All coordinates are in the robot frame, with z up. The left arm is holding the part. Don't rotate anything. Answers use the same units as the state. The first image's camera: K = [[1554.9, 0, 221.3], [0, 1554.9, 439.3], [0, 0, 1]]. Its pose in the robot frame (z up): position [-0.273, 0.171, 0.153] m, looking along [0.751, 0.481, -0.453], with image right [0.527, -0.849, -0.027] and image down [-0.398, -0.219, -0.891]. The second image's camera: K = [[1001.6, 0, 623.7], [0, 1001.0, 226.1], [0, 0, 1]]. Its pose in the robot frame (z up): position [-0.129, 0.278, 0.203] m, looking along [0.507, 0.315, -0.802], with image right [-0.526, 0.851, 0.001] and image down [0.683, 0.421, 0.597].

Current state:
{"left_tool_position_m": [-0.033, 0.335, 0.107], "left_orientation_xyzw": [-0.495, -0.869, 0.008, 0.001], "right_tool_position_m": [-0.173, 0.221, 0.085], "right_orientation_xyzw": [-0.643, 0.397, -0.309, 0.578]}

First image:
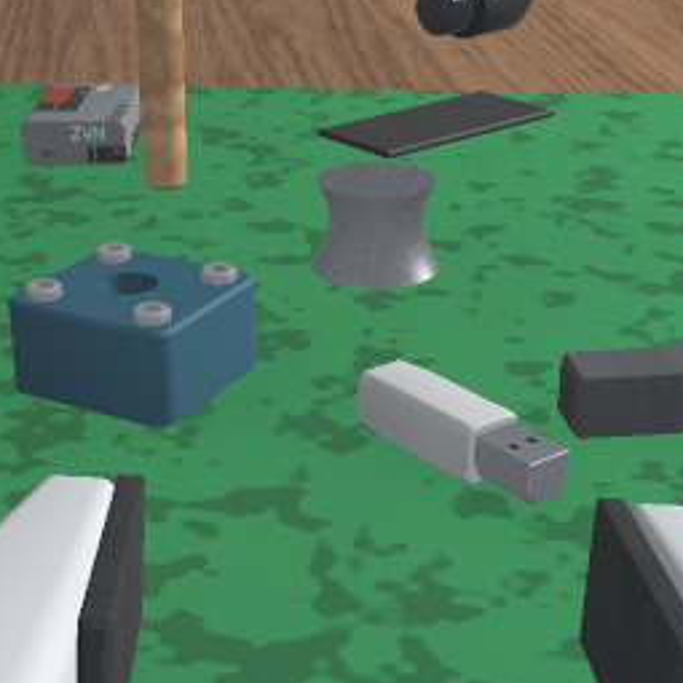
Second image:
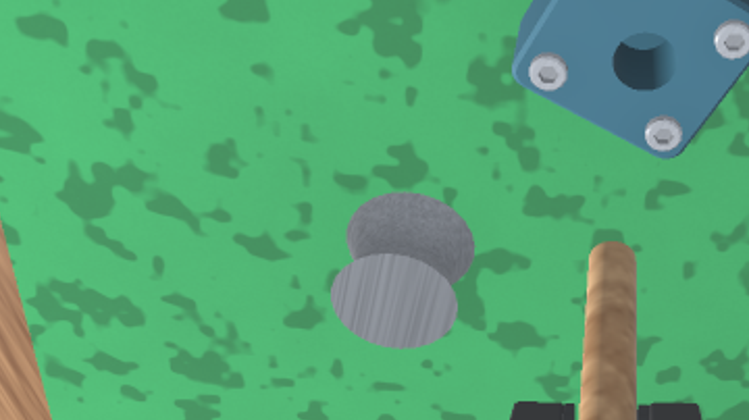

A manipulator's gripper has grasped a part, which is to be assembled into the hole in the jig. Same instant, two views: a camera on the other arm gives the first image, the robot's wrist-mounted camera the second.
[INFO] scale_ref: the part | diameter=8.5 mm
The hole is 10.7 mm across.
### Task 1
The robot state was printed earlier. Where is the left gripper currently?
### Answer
[-0.033, 0.335, 0.107]
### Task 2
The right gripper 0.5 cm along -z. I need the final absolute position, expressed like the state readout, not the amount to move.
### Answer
[-0.173, 0.221, 0.080]
